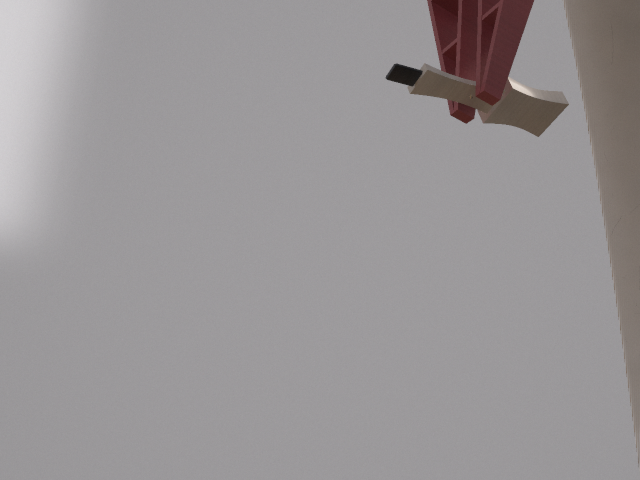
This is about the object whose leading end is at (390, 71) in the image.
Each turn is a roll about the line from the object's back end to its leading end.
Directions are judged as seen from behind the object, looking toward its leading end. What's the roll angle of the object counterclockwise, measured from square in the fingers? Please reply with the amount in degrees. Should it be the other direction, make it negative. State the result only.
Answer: -16.7
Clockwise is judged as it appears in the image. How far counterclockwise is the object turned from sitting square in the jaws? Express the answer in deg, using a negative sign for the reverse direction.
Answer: 16.7
